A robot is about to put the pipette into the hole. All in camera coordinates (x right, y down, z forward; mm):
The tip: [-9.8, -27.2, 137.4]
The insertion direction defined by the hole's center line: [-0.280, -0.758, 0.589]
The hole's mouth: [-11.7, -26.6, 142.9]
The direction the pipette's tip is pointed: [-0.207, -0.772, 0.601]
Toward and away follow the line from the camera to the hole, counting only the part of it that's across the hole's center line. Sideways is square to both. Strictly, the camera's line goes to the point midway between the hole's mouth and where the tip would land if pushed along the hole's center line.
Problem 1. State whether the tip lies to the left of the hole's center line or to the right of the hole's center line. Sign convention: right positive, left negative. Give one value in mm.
1.9
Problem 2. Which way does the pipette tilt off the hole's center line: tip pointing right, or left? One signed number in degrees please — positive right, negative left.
4
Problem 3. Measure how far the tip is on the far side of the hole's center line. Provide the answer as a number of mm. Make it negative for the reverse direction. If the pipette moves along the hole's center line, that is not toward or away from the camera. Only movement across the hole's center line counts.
-4.4
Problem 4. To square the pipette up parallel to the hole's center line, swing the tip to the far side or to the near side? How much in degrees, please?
near side, 1 deg
